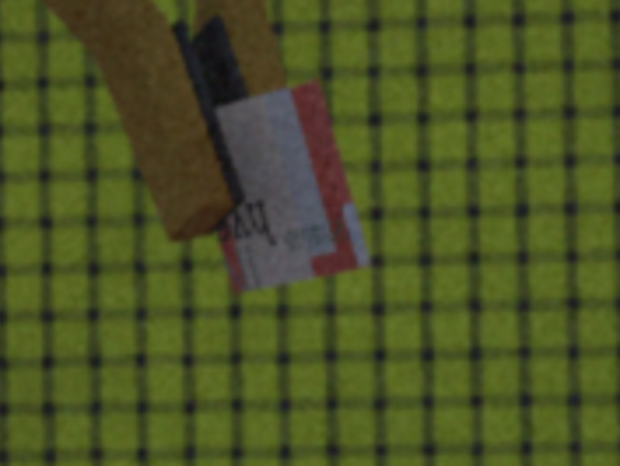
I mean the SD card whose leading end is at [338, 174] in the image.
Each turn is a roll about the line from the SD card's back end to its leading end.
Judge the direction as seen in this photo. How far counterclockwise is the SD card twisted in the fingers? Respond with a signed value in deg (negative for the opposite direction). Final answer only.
8
